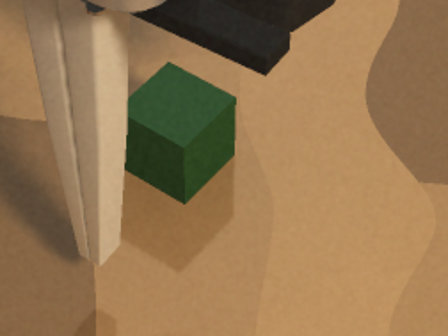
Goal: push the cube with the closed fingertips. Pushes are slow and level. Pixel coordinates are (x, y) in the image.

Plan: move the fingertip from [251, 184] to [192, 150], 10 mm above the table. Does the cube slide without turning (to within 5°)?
Yes.
